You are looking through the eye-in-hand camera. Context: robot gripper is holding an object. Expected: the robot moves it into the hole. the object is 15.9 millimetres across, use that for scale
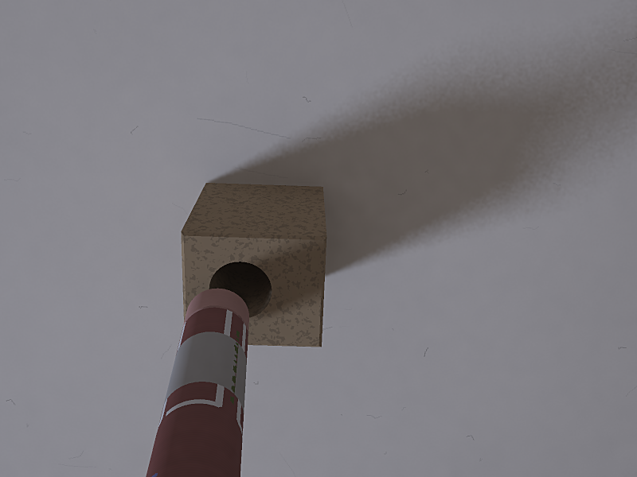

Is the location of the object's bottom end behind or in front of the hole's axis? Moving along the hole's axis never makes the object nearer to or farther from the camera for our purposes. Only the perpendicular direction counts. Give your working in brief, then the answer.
Leading end at (218, 314), hole at (240, 290)
Gap along the axis ≈ 5.2 mm
Pushed straight in, it lands at (220, 306)
Its miss has a component of 19.6 px away from the viewer
Scale that way ≈ 3.43 px/mm
Offset = 19.6 / 3.43 = 5.7 mm
Final answer: behind
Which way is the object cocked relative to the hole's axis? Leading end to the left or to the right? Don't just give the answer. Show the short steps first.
Leading end at (218, 314)
50 mm back along its center line: (200, 435)
If it were straight, that would be at (185, 435)
The difference has a component of 14.2 px to the right
At about 5.34 px/mm, that's 14.2 / 5.34 = 2.7 mm
Its tail end leans asin(2.7 / 50) = 3° that way, so its leading end points to the left
Final answer: left
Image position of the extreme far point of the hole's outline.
(233, 317)
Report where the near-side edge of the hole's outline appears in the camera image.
(247, 262)
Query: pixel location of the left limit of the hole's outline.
(209, 283)
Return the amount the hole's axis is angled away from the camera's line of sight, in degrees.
25°
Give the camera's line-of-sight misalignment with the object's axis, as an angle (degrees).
27°
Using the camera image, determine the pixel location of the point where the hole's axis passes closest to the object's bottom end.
(238, 299)
